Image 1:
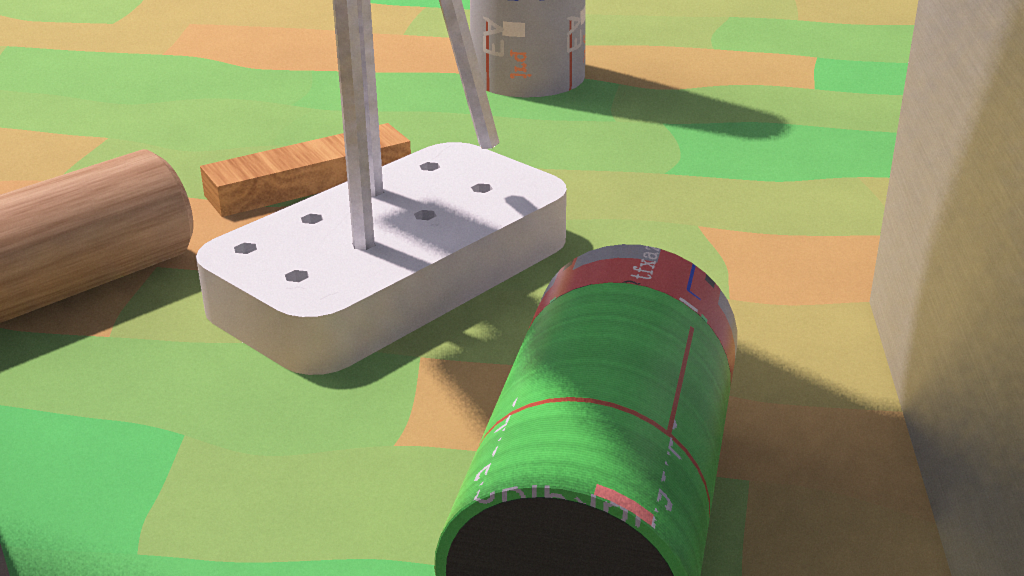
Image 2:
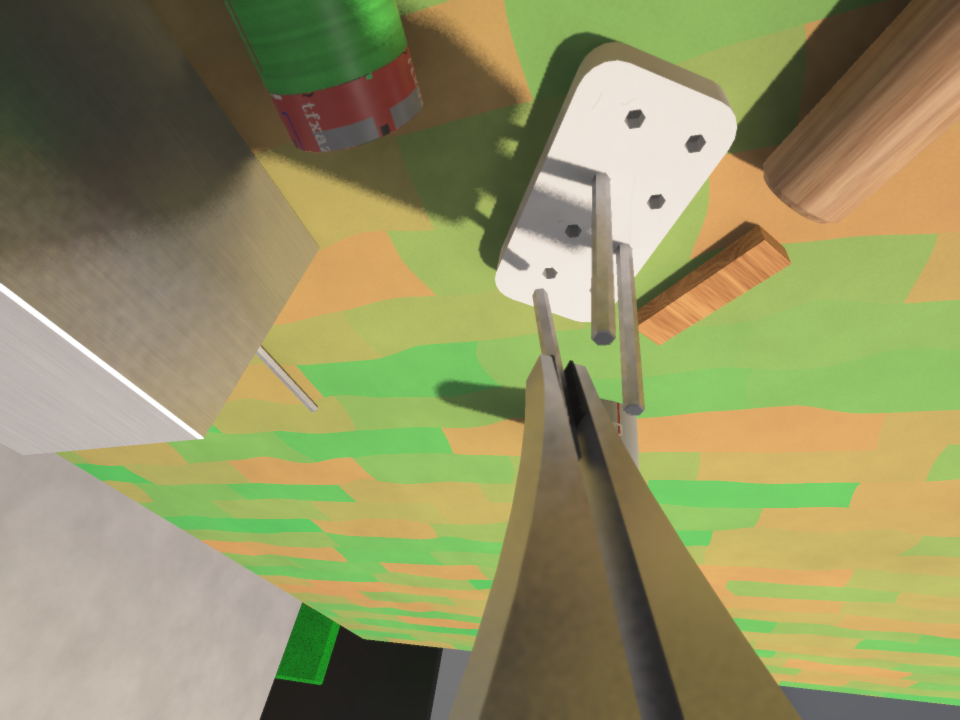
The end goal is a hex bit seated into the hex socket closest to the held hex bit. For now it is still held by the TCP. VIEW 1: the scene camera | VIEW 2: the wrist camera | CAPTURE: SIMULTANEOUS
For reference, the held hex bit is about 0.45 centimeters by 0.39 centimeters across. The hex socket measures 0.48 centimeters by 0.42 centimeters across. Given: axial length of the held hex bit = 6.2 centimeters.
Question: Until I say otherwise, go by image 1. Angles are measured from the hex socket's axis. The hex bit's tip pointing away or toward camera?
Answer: away
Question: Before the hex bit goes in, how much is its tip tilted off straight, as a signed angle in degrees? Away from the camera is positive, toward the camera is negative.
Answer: +5°
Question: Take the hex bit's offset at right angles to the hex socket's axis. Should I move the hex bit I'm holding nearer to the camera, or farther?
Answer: I should move it farther.
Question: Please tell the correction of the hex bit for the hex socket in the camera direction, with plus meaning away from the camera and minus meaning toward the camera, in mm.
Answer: +1.7 mm
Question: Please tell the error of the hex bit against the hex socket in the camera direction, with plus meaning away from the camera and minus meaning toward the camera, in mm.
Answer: -1.7 mm
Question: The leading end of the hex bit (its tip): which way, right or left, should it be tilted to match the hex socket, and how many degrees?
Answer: Left, 12°
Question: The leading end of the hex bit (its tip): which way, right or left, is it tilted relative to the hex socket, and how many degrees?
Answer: Right, 12°
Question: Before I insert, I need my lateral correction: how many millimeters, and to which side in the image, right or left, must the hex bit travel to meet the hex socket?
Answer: 1.8 mm, left
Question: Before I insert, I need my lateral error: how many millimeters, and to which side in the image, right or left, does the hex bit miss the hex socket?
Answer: 1.8 mm, right
